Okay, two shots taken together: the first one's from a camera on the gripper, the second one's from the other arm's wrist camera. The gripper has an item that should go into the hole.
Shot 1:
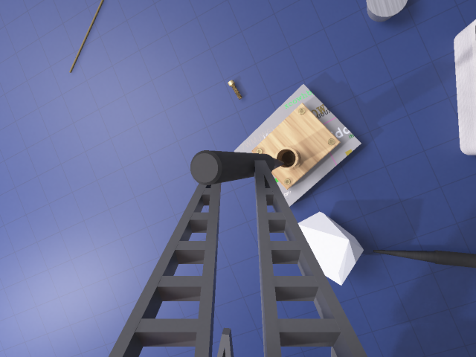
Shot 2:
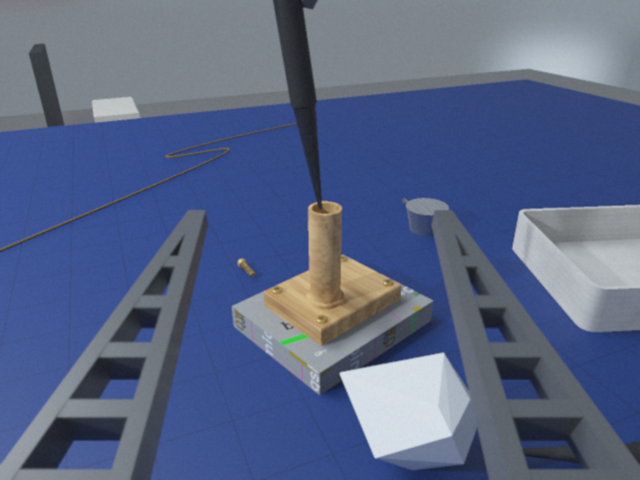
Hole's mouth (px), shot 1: (286, 158)
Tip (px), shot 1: (282, 163)
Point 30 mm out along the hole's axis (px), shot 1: (283, 157)
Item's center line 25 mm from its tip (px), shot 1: (275, 163)
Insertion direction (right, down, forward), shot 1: [0.21, -0.05, 0.98]
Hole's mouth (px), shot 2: (325, 208)
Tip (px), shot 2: (320, 208)
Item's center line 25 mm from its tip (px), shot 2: (312, 160)
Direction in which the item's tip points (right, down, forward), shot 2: [0.14, 0.87, 0.47]
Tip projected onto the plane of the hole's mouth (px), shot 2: (320, 211)
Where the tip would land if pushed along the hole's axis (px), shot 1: (283, 163)
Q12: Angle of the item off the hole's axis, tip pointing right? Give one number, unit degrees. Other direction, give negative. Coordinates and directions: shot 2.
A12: 8
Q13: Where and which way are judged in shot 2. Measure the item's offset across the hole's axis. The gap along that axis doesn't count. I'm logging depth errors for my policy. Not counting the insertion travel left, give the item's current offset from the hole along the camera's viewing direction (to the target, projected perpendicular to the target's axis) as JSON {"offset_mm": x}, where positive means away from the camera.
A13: {"offset_mm": -3.3}
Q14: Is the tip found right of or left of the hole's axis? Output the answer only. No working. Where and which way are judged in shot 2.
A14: Left
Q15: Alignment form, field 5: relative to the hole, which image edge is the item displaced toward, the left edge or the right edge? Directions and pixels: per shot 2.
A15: Left edge
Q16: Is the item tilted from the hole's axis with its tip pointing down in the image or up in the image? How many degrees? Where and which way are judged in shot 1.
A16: 1 deg up
